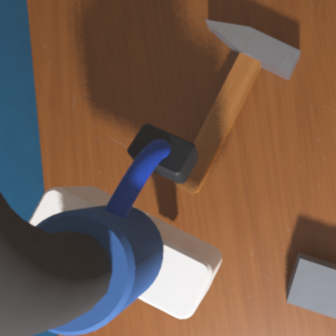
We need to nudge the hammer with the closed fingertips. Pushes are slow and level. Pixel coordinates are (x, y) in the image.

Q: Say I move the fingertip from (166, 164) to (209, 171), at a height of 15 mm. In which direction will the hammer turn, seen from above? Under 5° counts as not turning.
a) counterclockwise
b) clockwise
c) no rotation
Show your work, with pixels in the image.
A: In the image, it goes mostly right.
The center of mass is at (255, 55).
The push's line passes below the center of mass.
Pushing right, below the center of mass, turns it counterclockwise.
Answer: a
